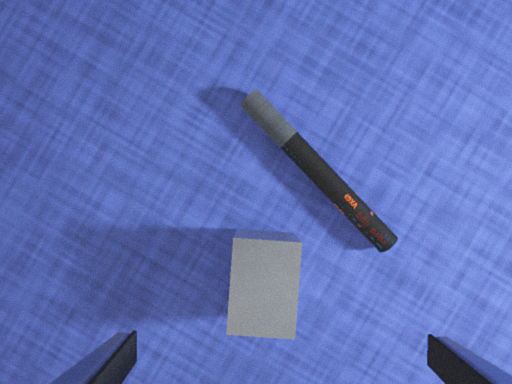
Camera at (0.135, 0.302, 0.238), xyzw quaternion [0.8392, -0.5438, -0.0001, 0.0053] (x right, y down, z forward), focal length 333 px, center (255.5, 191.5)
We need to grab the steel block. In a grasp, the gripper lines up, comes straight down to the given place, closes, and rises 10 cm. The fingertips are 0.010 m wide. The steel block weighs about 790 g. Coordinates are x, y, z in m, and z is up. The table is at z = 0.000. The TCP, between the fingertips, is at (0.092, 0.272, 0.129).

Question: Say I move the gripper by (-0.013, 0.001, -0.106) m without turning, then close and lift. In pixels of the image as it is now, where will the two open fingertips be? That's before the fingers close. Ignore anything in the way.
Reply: (185, 285) and (332, 287)

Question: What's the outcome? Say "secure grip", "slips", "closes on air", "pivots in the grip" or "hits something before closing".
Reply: secure grip

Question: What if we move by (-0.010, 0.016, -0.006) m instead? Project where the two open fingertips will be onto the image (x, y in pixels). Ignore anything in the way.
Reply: (88, 343) and (362, 347)

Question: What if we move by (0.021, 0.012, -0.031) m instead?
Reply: (156, 254) and (382, 257)

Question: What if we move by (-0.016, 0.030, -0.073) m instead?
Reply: (121, 288) and (296, 290)

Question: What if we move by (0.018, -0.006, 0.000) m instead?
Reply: (175, 303) and (464, 307)

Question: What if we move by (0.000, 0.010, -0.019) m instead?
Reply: (129, 312) and (377, 315)

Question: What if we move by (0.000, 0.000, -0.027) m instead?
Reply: (160, 315) and (393, 318)

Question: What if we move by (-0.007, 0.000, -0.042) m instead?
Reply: (163, 317) and (373, 319)
